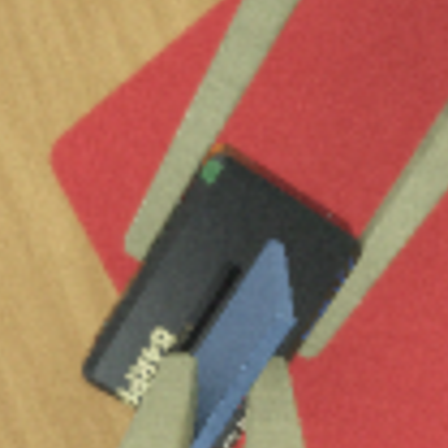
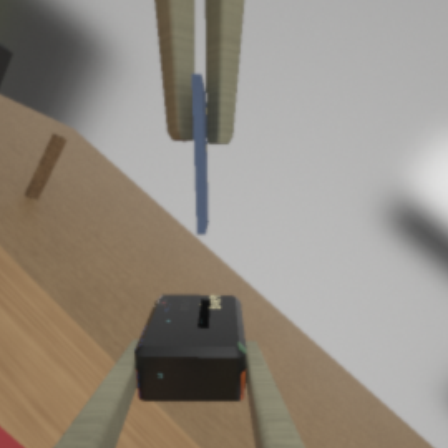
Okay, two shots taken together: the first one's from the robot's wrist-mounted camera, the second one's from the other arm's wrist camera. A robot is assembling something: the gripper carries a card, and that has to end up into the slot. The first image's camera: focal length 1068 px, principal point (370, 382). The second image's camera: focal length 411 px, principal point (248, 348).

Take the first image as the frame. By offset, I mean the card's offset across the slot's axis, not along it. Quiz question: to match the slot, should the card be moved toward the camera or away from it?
Away from it

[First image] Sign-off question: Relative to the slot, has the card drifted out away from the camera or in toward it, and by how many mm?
In toward the camera, 11.1 mm

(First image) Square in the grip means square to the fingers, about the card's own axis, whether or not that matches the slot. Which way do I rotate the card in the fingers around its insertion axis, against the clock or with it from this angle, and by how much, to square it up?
Against the clock, 32°

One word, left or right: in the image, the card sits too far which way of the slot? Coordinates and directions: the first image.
right

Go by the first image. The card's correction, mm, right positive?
-5.4 mm

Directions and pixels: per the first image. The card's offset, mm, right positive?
5.4 mm

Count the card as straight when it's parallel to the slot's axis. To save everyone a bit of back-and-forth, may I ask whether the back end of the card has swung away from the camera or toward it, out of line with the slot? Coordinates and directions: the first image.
Away

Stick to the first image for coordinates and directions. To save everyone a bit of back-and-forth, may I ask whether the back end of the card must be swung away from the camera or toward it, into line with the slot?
Toward

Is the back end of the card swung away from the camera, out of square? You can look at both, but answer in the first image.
Yes
